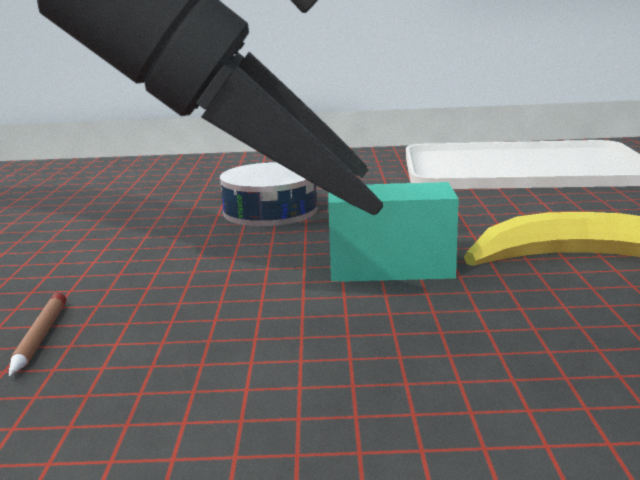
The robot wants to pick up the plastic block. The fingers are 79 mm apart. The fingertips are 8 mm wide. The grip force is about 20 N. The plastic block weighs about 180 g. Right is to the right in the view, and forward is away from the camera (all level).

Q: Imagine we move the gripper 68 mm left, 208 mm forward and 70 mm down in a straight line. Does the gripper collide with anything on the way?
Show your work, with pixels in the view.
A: Path of the gripper's tip: (371, 189) to (286, 203)
Height above the table: 66 mm to -4 mm
After 51 mm, a finger hits the plastic block at (353, 205).
Answer: Yes
